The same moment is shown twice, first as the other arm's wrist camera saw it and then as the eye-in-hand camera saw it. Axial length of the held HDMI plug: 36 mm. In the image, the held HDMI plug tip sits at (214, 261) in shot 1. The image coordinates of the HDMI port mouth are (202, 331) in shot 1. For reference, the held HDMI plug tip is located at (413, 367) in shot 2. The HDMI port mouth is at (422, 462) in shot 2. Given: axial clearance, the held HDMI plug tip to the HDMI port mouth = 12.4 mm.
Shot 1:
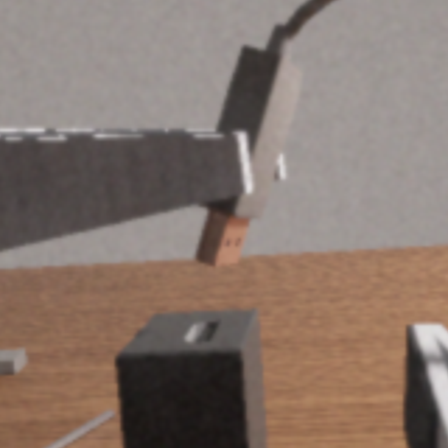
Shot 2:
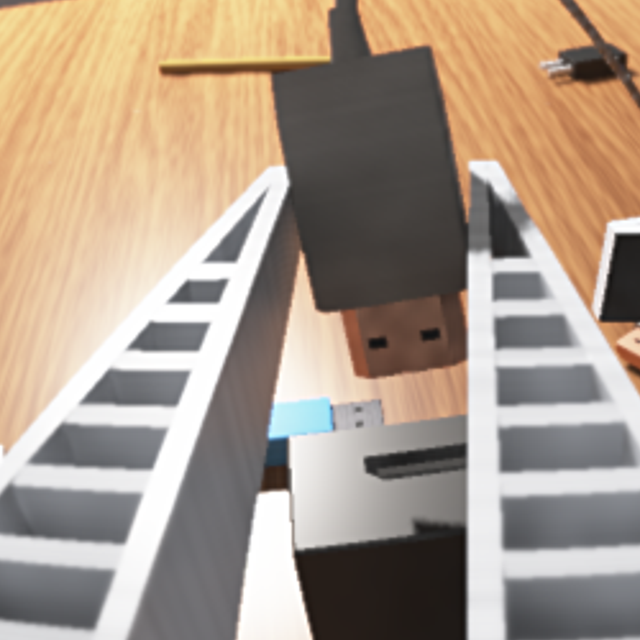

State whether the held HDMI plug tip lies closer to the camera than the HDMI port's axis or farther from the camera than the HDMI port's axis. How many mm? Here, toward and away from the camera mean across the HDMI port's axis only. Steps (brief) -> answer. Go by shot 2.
Shot 2: tip at (413, 367), HDMI port at (422, 462)
Shot 1: tip at (214, 261), HDMI port at (202, 331)
Let g be the gap along the axis, d the offset away from shot 2's camera, and s the offset to the right in shot 2
s ≈ -0.1 mm
In shot 2 it looks 11.2 mm out along the axis: 0.74 g + 0.68 d = 11.2
In shot 1 it looks 3.0 mm across the axis (right is positive): 0.97 d - 0.25 s = 3.0
Solving: g = 12.3 mm, d = 3.1 mm
Answer: farther, 3.1 mm
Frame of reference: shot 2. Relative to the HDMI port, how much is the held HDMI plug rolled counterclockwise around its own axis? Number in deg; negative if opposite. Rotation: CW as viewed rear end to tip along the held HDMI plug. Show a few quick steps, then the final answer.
Across its tip, its midline runs from (355, 376) to (471, 358)
Matched to the HDMI port, that would run from (354, 379) to (471, 355)
So it's rolled about 10° clockwise
Answer: -10
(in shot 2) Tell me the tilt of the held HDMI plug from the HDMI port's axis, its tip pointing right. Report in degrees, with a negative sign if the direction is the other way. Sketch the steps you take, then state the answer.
Tip at (413, 367)
30 mm back along its center line: (362, 115)
If it were straight, that would be at (393, 133)
The difference has a component of 30.7 px left
At about 9.29 px/mm, that's 30.7 / 9.29 = 3.3 mm
Its rear end leans asin(3.3 / 30) = 6° that way, so its tip points right
Answer: 6
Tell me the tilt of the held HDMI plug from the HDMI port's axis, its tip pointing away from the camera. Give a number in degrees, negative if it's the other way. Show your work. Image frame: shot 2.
If it were straight, the held HDMI plug would be seen about 53° from end-on
It's seen about 73° from end-on
Its rear end leans 73 - 53 = 20° farther from the camera, so its tip points closer to the camera
Answer: -20
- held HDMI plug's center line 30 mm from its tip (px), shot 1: (264, 96)
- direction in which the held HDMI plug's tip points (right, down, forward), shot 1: [-0.29, 0.96, 0.05]
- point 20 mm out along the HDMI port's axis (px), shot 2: (410, 329)
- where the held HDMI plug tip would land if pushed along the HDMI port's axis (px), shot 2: (420, 445)
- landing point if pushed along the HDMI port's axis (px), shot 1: (219, 331)
